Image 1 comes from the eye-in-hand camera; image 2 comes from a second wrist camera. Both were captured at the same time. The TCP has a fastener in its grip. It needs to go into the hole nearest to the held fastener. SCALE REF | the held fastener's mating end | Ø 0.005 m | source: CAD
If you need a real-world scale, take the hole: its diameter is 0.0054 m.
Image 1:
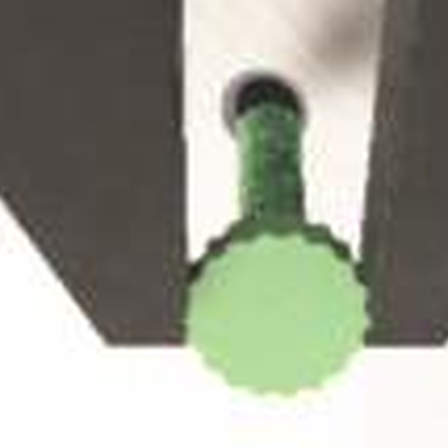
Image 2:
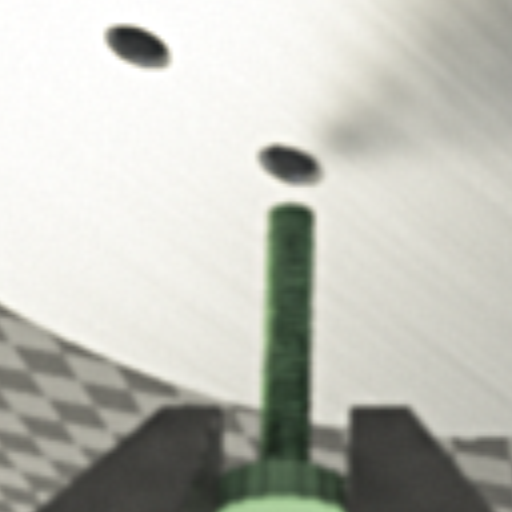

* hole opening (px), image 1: [264, 111]
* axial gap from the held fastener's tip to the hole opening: 5.5 mm
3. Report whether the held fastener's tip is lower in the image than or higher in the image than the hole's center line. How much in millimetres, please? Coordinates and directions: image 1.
0.4 mm higher
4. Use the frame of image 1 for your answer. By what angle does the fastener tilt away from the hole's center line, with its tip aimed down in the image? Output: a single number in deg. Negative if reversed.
-2
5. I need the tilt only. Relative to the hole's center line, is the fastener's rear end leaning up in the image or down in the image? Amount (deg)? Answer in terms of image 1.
2 deg down
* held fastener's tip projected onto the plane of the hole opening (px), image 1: [287, 109]
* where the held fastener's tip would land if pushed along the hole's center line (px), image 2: [307, 167]
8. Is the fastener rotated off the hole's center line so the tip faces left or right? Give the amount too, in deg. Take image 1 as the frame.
16 deg left
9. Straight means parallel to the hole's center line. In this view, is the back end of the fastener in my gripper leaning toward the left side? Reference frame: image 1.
No
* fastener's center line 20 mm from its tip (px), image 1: [273, 243]
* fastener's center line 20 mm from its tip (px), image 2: [286, 400]
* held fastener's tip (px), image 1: [268, 132]
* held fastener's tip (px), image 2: [291, 213]
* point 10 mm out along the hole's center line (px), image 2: [259, 248]
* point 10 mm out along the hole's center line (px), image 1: [229, 155]
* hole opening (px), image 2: [290, 165]
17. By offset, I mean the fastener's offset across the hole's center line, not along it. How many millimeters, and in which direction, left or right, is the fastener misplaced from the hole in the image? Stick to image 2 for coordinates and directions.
1.6 mm, right
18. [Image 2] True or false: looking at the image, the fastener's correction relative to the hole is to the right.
False
